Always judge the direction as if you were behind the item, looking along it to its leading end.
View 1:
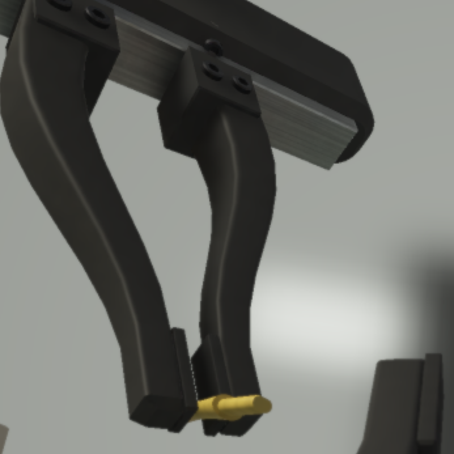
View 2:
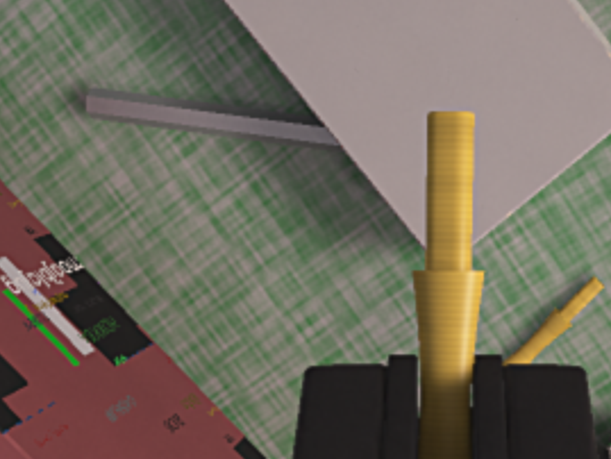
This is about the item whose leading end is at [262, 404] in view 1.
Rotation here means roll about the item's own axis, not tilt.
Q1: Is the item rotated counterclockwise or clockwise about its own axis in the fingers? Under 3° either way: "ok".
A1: counterclockwise
